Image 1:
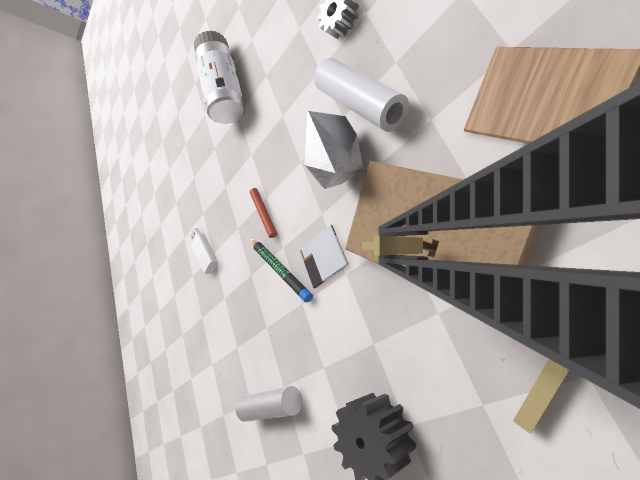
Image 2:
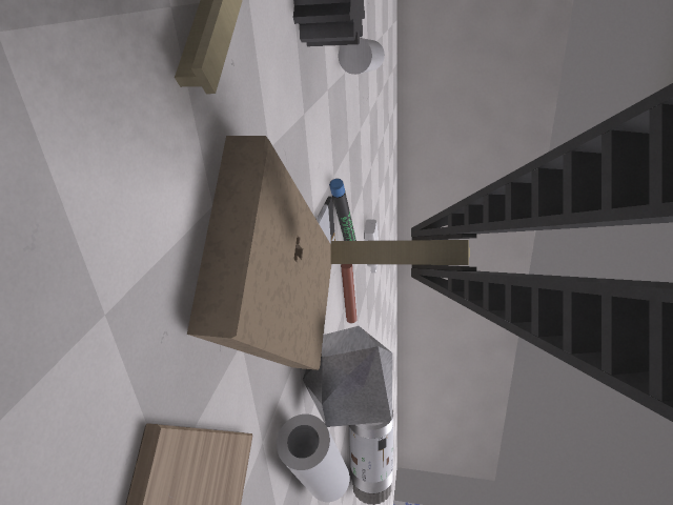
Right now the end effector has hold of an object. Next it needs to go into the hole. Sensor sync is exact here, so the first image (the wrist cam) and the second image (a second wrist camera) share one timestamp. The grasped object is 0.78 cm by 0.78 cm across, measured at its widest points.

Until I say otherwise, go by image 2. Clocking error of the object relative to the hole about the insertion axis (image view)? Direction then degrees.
CCW 18 deg
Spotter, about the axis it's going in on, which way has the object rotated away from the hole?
Counterclockwise
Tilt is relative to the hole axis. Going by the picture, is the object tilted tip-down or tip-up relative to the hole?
tip-down
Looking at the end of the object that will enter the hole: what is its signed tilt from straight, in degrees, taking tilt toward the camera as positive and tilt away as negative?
-7°
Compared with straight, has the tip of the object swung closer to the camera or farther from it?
farther
